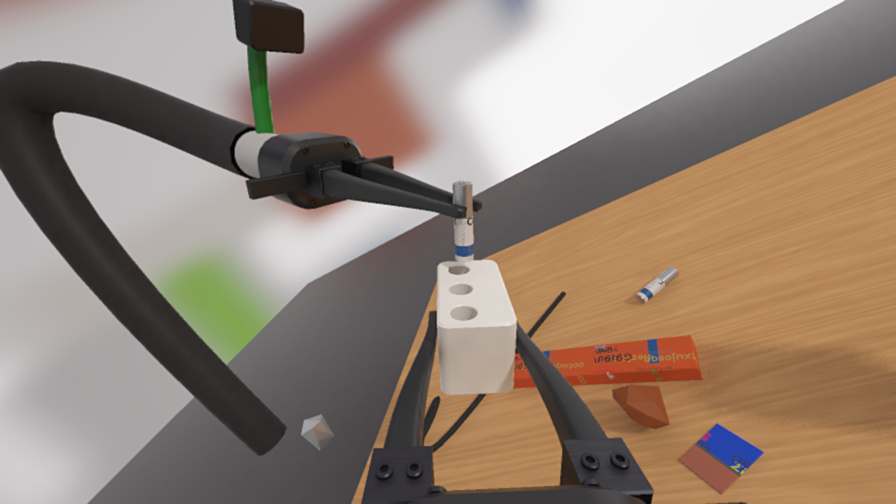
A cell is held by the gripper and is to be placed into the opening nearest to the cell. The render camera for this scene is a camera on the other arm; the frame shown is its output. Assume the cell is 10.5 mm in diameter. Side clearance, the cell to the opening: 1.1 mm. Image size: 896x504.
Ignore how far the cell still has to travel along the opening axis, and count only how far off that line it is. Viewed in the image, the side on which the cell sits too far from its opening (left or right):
Right
